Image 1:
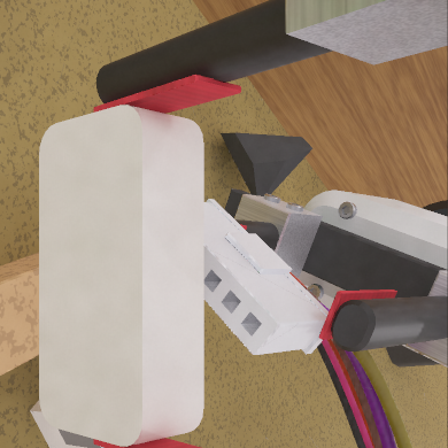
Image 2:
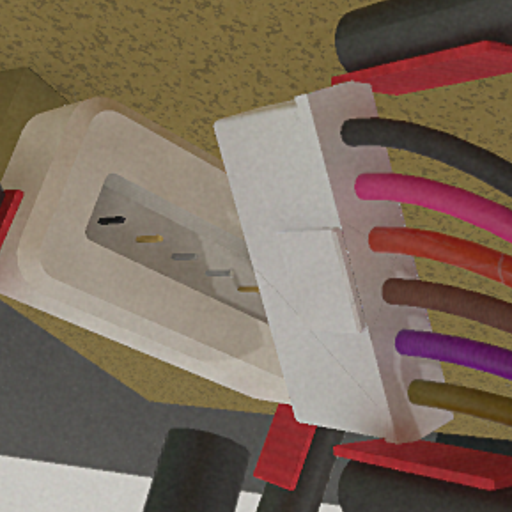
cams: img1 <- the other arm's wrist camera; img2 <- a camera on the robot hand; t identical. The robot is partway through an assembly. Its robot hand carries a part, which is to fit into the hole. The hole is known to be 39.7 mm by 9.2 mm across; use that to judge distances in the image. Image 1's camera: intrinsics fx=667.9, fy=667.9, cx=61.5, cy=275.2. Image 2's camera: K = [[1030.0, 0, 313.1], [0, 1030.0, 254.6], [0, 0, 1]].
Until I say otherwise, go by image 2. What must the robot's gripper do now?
Turn the part 49° anticlockwise, as seen from its tail end. Then slide it straight in.

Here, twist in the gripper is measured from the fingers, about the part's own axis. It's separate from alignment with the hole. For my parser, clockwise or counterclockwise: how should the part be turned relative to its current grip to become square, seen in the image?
clockwise

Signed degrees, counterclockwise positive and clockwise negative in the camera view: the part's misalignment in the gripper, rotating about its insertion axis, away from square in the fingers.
18°
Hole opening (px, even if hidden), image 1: (156, 269)
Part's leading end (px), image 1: (202, 270)
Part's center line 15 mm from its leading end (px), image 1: (247, 271)
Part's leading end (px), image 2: (281, 266)
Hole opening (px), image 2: (220, 265)
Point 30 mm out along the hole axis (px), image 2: (366, 263)
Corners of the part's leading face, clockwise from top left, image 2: (210, 121), (266, 105), (344, 397), (295, 424)
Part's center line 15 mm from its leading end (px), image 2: (359, 265)
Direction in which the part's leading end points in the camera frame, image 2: [-0.62, 0.01, 0.79]
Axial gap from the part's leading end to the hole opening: 13.5 mm
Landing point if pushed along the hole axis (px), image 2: (221, 266)
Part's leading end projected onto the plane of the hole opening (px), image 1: (156, 270)
